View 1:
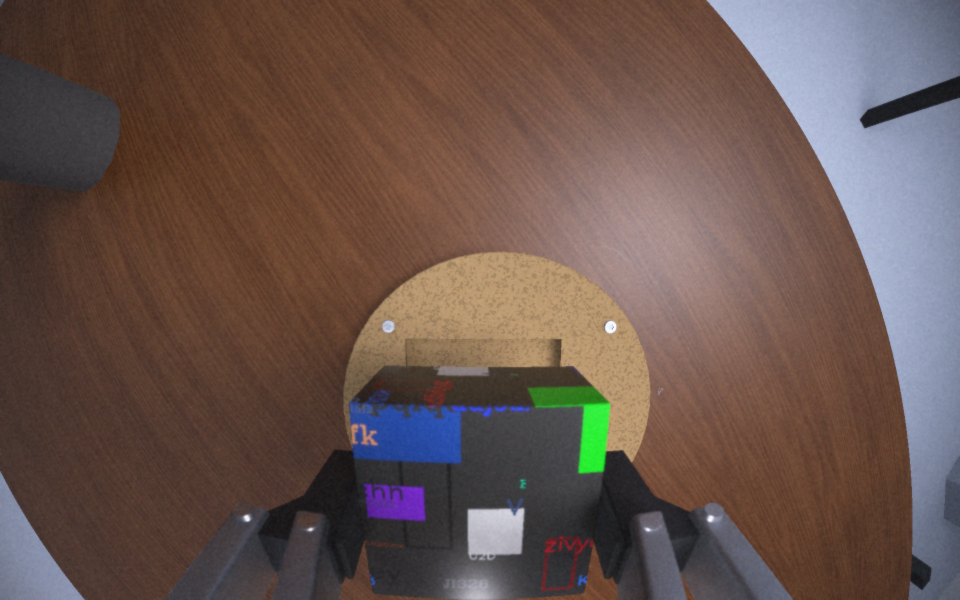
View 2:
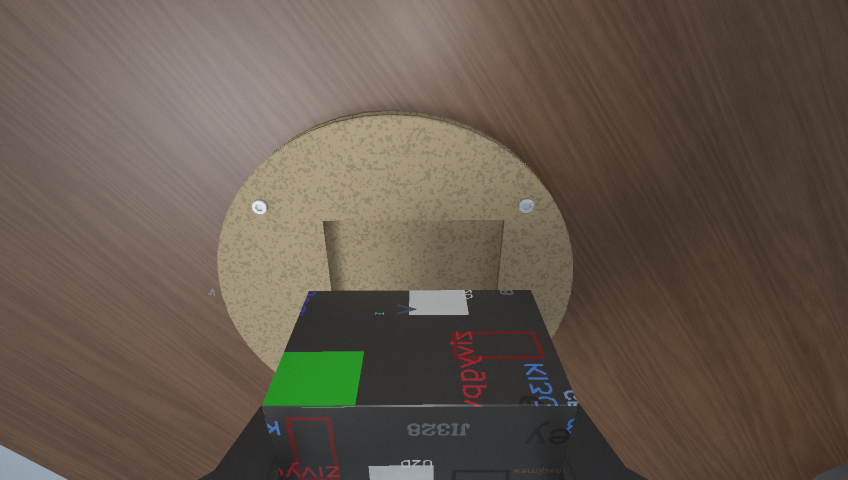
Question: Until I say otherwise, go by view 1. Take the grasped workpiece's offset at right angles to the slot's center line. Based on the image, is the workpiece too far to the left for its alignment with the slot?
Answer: Yes
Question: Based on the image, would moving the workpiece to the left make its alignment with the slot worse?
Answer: Yes
